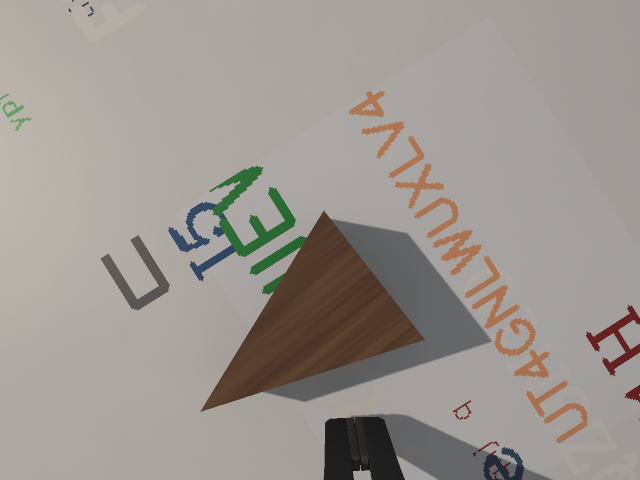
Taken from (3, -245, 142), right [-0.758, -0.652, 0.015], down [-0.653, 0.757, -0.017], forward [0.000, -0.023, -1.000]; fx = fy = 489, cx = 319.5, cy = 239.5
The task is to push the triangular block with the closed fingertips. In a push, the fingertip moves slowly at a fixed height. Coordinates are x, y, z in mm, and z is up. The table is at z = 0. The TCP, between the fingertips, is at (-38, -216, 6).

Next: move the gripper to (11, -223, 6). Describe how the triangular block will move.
It slides, and turns clockwise by about 50° (seen from above).

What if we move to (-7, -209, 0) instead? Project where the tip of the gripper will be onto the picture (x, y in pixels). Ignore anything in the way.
(257, 365)
